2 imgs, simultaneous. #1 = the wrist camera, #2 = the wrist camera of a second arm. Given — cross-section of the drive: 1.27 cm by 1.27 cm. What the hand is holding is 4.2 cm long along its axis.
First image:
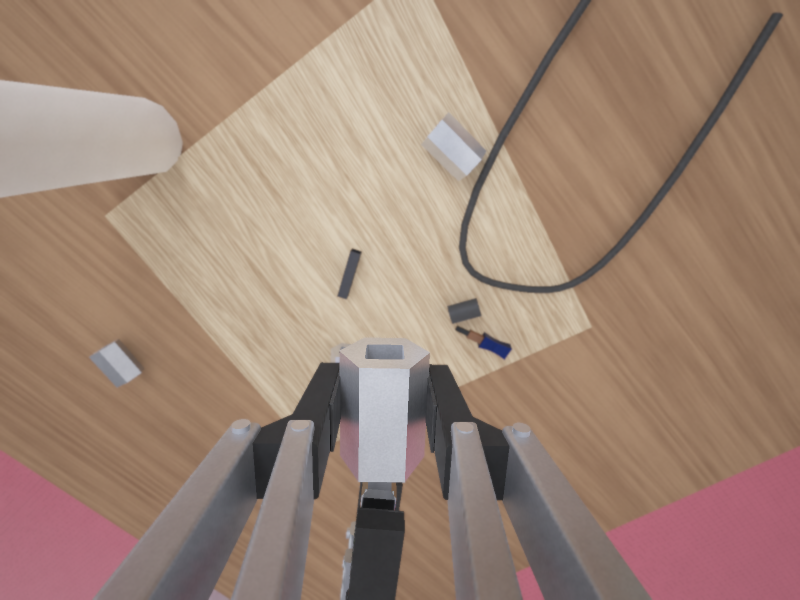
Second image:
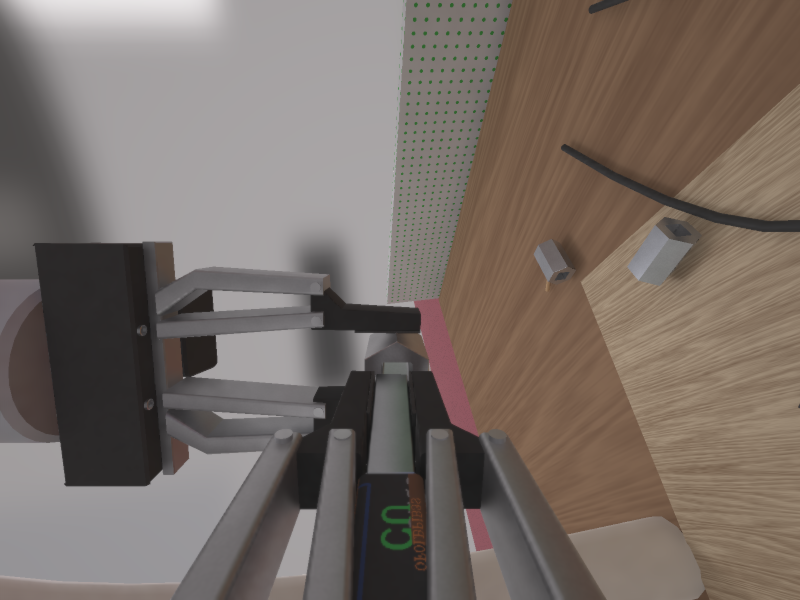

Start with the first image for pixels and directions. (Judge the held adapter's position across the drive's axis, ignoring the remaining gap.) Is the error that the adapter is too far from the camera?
Yes
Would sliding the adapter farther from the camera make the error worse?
Yes
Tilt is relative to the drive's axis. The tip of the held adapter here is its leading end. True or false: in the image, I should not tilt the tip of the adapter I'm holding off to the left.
False
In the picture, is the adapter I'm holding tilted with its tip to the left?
No
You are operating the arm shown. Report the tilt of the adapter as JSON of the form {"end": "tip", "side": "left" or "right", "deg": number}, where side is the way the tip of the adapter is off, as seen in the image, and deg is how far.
{"end": "tip", "side": "right", "deg": 5}
